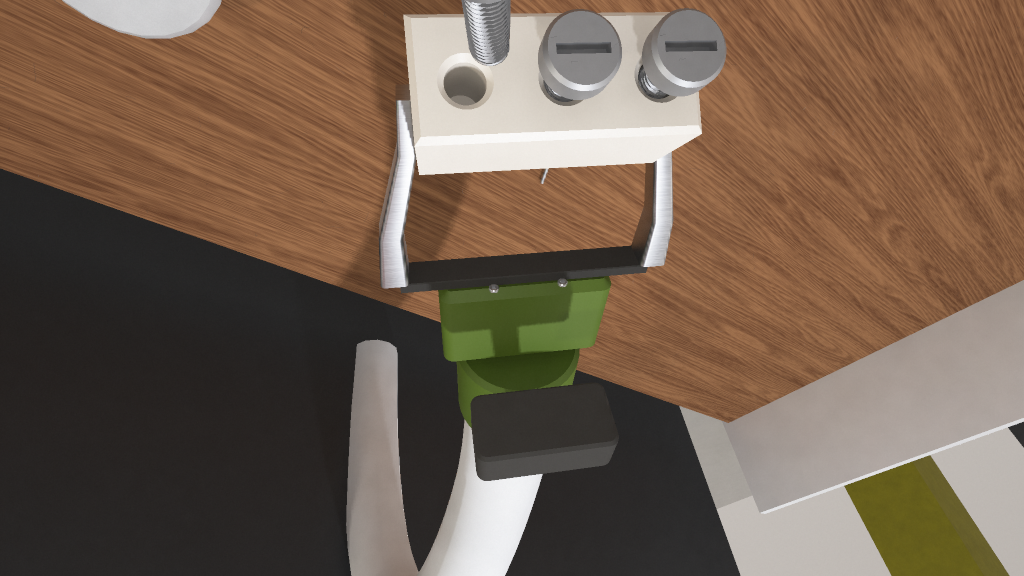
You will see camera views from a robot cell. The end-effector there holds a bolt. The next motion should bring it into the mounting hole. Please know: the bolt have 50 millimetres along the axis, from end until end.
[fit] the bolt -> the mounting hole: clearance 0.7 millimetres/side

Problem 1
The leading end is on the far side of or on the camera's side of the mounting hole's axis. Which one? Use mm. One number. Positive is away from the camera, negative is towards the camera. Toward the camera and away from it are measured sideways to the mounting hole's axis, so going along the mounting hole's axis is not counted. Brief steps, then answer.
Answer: Leading end at x=489, y=46, mounting hole at x=465, y=81
Gap along the axis ≈ 10.8 mm
Pushed straight in, it lands at x=485, y=62
Its miss has a component of 22.5 px away from the camera
Scale that way ≈ 3.22 px/mm
Offset = 22.5 / 3.22 = 7.0 mm
Answer: 7.0
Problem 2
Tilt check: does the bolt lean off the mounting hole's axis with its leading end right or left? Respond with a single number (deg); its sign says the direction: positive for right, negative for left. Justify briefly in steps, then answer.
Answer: Leading end at x=489, y=46
20 mm back along its center line: x=486, y=8
If it were straight, that would be at x=497, y=9
The difference has a component of 10.5 px left
At about 4.06 px/mm, that's 10.5 / 4.06 = 2.6 mm
Its rear end leans asin(2.6 / 20) = 7° that way, so its leading end points right
Answer: 7
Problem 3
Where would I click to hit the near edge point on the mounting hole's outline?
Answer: x=461, y=102
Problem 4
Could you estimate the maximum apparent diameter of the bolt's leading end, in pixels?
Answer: 40 px
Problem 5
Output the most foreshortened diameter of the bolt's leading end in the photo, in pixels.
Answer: 39 px
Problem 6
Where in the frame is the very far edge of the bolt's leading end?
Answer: x=492, y=27
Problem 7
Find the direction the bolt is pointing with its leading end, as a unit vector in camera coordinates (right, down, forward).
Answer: [-0.01, 0.01, 1.00]
